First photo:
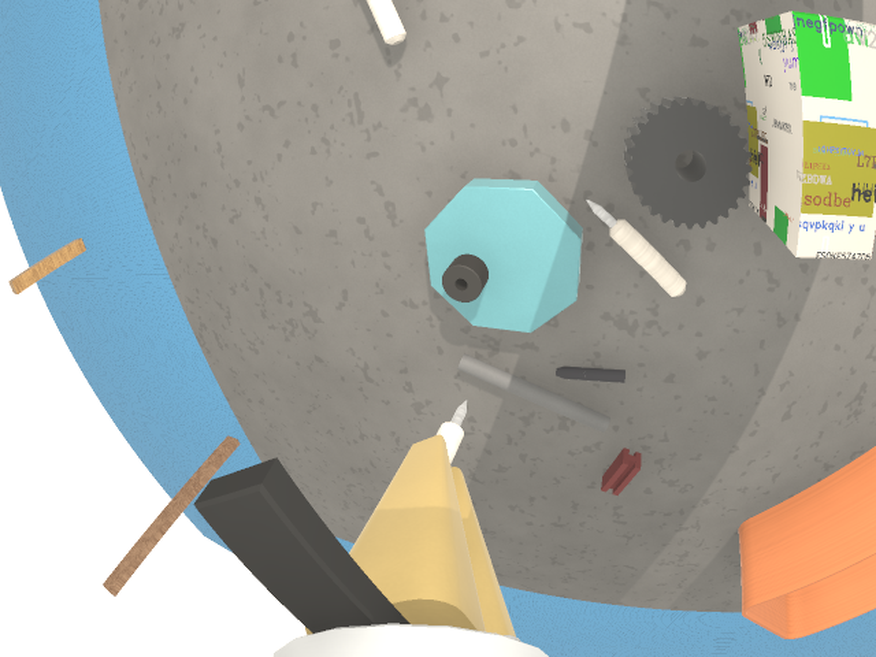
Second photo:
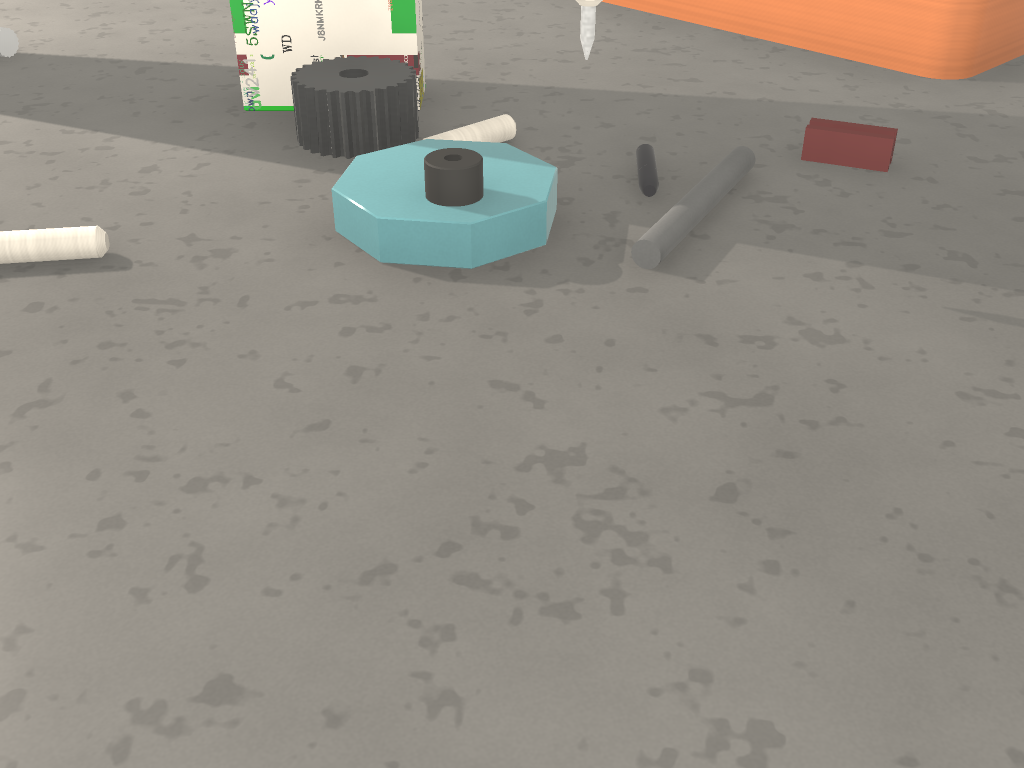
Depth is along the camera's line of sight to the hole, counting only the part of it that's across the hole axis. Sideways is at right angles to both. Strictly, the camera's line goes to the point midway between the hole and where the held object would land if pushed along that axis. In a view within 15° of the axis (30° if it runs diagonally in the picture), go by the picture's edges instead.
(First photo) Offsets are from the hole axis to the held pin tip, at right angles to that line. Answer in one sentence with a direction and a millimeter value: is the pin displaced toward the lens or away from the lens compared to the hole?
It is displaced 27.3 mm away from the lens.
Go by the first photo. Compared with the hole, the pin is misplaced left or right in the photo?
Right
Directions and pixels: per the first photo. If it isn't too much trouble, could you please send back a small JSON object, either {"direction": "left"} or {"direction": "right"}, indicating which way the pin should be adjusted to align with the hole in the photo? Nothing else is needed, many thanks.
{"direction": "left"}
